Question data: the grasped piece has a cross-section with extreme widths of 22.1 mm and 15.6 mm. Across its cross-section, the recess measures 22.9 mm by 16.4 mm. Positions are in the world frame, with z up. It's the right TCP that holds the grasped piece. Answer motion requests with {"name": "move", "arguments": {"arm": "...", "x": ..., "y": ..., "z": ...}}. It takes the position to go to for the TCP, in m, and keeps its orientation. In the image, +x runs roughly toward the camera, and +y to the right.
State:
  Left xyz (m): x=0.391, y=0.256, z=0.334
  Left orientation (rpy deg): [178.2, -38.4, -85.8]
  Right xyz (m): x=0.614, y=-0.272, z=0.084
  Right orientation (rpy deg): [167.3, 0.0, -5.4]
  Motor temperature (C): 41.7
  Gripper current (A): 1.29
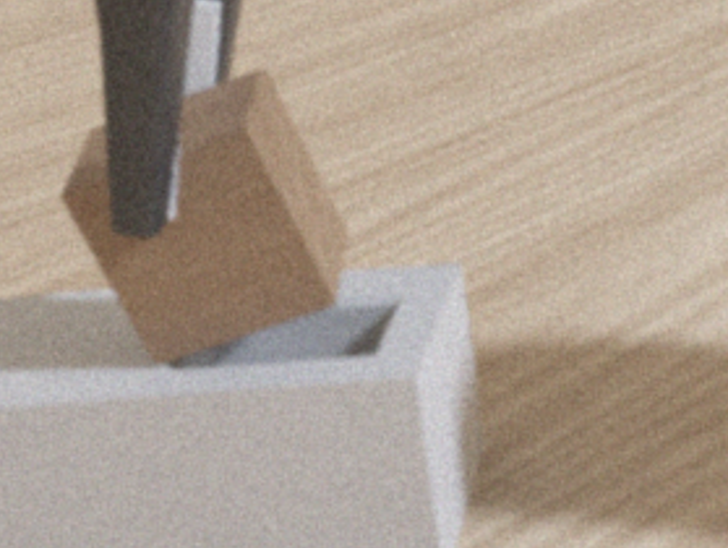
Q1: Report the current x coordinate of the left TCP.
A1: 0.391
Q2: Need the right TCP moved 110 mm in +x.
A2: {"name": "move", "arguments": {"arm": "right", "x": 0.724, "y": -0.272, "z": 0.084}}
